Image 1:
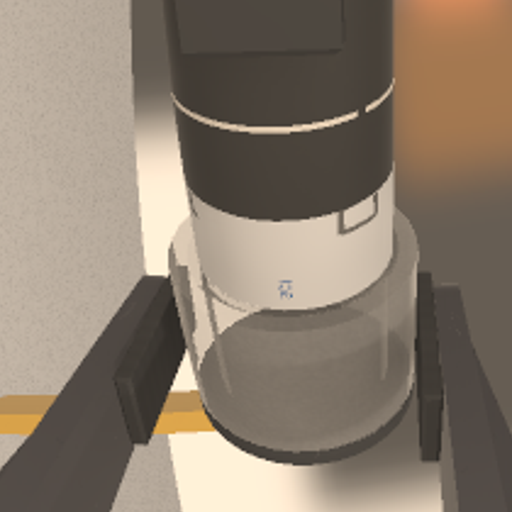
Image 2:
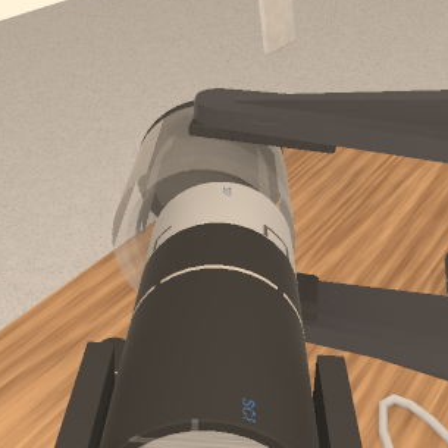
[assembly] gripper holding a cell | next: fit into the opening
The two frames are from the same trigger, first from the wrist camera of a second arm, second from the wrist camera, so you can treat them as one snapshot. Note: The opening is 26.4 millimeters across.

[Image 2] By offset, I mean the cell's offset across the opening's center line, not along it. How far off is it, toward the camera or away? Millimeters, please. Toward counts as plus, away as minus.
+1 mm
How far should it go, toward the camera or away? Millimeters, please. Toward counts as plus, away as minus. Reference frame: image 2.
-1 mm
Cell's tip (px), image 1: x=295, y=246
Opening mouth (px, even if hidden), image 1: x=291, y=244
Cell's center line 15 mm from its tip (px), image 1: x=287, y=150
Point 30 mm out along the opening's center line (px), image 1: x=276, y=43
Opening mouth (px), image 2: x=203, y=240
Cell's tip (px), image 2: x=221, y=244
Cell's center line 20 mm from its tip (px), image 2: x=217, y=321
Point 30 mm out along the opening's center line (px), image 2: x=190, y=364
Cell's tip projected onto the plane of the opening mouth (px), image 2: x=221, y=236
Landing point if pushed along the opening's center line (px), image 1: x=296, y=260
